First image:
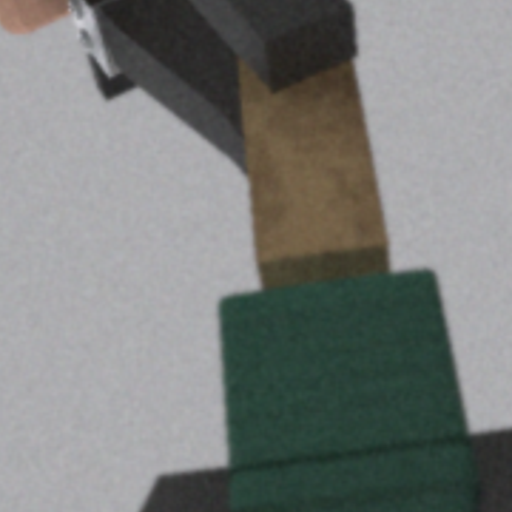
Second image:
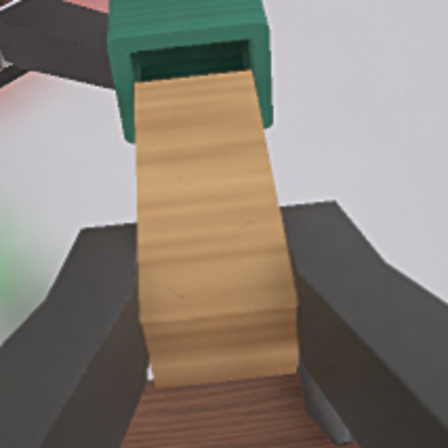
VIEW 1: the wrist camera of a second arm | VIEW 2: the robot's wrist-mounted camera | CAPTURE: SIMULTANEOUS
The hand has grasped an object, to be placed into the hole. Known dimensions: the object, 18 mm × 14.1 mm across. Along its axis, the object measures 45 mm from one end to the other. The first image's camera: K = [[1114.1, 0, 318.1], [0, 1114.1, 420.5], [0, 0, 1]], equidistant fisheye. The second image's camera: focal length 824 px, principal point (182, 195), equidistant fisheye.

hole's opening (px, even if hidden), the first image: (336, 355)
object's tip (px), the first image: (329, 304)
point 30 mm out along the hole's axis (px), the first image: (309, 159)
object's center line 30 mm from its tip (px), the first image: (304, 121)
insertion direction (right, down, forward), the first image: [0.10, 0.84, -0.53]
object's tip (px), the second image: (196, 112)
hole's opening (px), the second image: (193, 86)
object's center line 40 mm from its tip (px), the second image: (219, 314)
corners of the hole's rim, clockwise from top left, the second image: (129, 54), (249, 41), (253, 115), (142, 128)
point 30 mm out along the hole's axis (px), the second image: (208, 216)
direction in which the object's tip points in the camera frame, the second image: [-0.06, -0.69, 0.72]
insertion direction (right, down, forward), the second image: [-0.06, -0.69, 0.72]
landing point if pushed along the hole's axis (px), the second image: (193, 86)
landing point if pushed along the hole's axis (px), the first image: (336, 355)
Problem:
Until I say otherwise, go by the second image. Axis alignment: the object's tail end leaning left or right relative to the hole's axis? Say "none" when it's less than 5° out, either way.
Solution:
none
